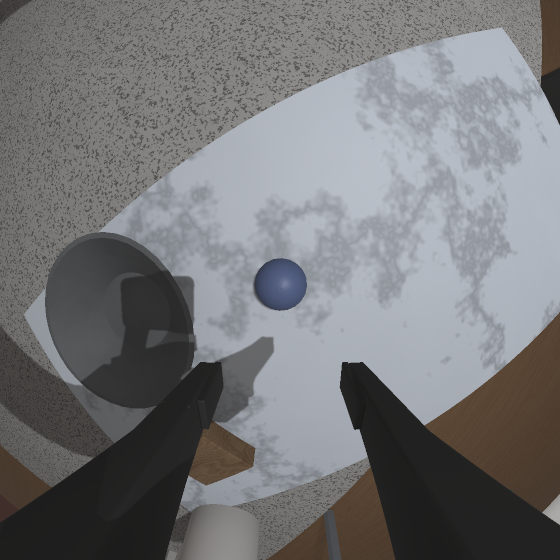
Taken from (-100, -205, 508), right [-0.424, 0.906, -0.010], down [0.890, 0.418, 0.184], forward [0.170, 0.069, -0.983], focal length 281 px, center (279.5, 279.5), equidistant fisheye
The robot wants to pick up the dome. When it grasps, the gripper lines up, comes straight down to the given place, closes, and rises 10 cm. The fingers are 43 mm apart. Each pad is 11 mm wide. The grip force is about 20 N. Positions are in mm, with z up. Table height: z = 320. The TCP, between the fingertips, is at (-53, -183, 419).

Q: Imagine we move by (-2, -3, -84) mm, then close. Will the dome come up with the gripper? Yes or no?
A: No

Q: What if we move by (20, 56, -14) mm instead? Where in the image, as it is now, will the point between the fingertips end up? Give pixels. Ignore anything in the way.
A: (368, 430)

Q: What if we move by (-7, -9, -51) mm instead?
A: (273, 308)

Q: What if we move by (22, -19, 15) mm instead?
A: (205, 423)

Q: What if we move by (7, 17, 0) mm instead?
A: (314, 405)

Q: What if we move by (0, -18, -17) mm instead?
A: (240, 338)

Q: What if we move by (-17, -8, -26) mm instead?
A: (282, 306)

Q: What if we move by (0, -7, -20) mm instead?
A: (267, 346)

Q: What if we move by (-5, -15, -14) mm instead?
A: (252, 334)
